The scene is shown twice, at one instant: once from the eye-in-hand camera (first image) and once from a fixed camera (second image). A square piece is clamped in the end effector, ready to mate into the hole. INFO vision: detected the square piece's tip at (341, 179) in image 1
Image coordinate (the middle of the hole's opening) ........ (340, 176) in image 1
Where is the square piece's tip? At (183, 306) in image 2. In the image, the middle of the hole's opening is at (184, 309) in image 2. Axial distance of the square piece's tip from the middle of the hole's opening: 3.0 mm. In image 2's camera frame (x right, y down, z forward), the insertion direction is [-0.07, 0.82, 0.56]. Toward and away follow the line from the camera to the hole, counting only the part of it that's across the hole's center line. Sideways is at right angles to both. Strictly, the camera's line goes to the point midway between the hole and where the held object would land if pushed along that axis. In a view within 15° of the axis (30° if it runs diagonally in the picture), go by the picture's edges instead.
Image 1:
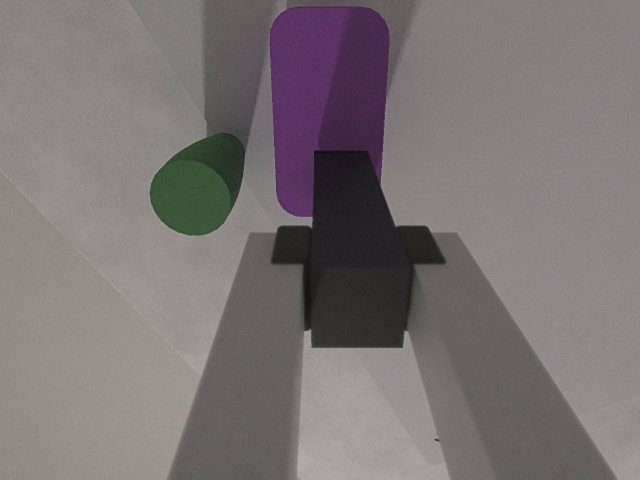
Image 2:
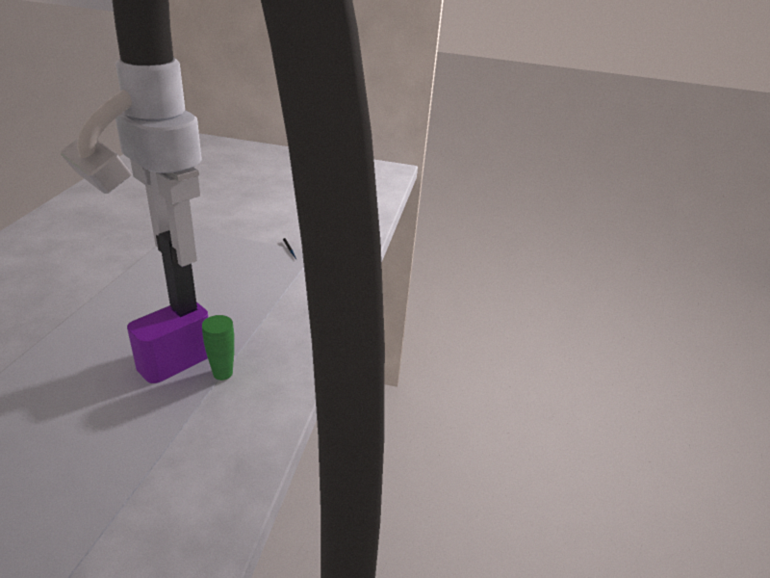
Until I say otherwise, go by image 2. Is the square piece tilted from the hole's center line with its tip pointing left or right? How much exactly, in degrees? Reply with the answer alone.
0°
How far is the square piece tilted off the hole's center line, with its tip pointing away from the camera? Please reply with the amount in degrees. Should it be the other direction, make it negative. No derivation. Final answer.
0
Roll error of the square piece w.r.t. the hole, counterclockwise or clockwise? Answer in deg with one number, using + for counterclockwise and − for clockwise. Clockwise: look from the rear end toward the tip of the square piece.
0
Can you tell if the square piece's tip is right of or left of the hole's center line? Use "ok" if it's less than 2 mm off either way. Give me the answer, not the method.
ok
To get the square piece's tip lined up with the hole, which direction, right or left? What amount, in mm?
0.1 mm right
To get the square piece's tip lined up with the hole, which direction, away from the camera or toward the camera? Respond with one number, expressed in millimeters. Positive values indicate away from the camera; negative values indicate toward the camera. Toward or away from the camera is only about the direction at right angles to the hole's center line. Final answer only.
0.0
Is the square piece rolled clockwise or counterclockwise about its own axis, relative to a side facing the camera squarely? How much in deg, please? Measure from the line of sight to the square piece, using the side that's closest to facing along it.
26° counterclockwise
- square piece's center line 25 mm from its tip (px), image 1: (344, 202)
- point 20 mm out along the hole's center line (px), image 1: (342, 194)
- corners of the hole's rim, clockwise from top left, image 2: (169, 308), (187, 300), (198, 309), (180, 317)
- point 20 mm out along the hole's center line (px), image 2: (181, 294)
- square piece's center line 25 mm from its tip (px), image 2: (180, 287)
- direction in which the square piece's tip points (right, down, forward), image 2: [-0.07, 0.83, 0.56]
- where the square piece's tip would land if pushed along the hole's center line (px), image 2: (184, 309)
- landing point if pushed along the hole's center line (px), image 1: (340, 176)
